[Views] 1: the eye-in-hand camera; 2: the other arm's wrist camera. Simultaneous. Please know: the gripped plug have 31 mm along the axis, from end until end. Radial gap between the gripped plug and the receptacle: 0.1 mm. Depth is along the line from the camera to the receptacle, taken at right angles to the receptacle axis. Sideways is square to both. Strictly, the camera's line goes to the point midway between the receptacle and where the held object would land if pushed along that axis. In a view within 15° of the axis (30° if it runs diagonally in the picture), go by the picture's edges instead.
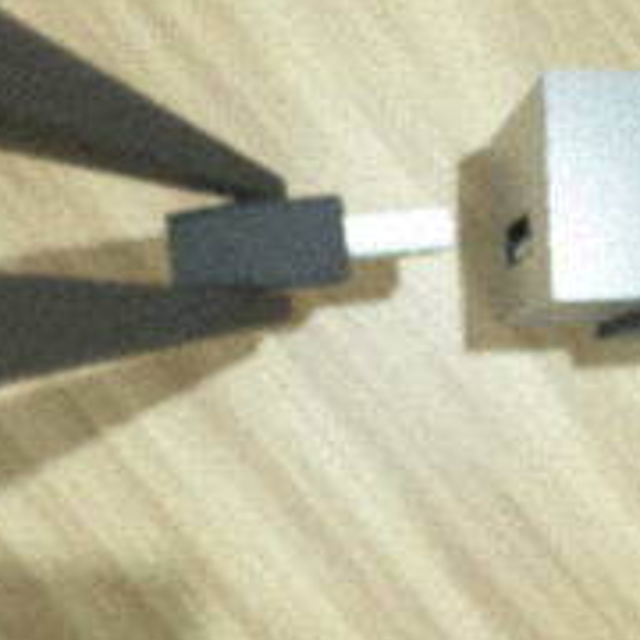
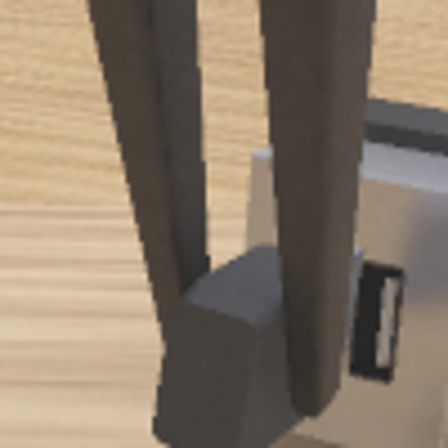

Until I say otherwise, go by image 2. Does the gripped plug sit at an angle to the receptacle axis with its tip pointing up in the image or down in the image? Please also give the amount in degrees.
Up, 3.3 deg
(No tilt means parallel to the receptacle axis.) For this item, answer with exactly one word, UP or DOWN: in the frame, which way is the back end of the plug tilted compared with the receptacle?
DOWN
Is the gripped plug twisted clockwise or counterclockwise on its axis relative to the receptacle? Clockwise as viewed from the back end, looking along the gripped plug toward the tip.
Clockwise
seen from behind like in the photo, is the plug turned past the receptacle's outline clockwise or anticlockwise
clockwise
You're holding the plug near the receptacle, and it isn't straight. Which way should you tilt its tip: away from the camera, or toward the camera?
toward
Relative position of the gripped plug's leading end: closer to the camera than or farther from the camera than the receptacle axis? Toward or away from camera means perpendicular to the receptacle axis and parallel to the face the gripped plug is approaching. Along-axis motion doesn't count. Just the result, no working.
Closer
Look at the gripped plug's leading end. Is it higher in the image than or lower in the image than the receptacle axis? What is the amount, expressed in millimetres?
Higher, 4 mm
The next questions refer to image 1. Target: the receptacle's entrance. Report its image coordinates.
[518, 240]
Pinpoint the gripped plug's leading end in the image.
[443, 232]
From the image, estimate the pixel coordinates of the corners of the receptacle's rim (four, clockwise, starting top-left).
[506, 230], [528, 211], [530, 251], [508, 266]
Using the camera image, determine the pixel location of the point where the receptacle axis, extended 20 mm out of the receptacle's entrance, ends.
[357, 242]
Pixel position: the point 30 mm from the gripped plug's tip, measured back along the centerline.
[185, 255]
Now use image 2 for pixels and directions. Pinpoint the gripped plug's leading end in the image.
[335, 297]
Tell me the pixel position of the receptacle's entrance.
[375, 322]
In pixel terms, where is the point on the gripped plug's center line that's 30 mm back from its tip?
[209, 379]
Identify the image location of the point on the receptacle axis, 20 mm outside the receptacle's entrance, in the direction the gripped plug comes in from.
[288, 368]
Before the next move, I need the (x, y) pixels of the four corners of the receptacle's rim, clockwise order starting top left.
[360, 262], [402, 271], [389, 381], [349, 372]
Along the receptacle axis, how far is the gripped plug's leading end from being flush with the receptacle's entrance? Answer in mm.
10 mm
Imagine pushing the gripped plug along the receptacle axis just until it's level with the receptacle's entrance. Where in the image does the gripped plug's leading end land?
[378, 275]
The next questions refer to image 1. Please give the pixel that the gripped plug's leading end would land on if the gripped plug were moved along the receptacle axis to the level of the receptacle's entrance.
[527, 231]
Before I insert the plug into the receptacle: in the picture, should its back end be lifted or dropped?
Lifted
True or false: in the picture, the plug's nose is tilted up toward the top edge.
True
